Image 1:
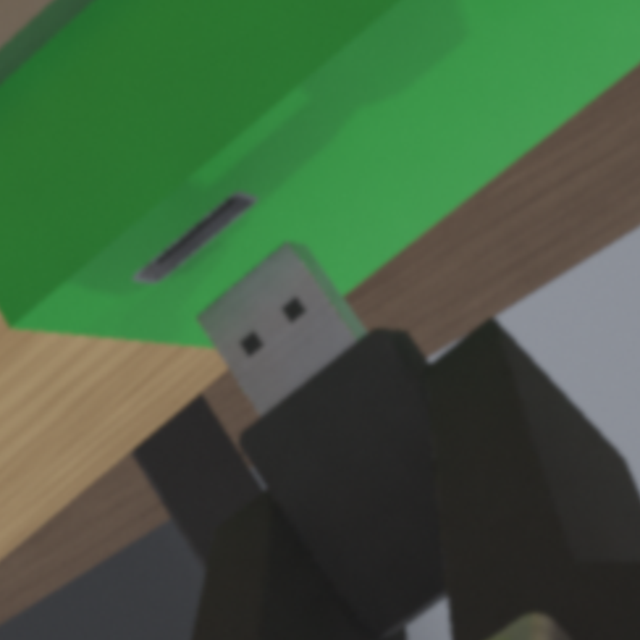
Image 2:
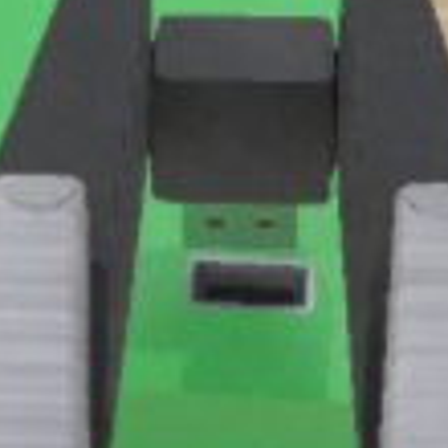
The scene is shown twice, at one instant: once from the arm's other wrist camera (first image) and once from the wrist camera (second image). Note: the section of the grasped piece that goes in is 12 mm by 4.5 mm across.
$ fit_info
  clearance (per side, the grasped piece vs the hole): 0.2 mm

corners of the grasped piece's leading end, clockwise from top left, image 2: [184, 211], [297, 214], [297, 252], [182, 249]
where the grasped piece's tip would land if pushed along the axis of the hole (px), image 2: [239, 257]
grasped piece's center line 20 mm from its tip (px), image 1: [367, 453]
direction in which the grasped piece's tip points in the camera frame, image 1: [-0.53, -0.78, 0.34]
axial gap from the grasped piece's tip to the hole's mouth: 5.6 mm
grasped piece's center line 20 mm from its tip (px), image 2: [242, 129]
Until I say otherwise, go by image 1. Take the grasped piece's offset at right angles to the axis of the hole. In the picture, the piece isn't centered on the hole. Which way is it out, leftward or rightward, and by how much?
Rightward, 2.1 mm
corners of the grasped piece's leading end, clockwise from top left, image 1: [193, 316], [287, 238], [305, 242], [213, 318]
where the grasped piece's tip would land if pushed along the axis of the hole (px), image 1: [218, 233]
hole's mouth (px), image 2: [249, 284]
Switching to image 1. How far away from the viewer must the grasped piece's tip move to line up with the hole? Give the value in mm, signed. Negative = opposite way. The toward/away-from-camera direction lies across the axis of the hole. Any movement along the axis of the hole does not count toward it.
-2.6
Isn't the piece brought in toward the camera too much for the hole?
No
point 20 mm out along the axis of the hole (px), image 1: [311, 411]
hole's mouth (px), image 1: [195, 238]
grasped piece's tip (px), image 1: [249, 279]
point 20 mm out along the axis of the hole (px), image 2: [253, 187]
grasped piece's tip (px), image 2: [240, 231]
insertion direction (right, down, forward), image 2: [-0.03, 0.64, 0.77]
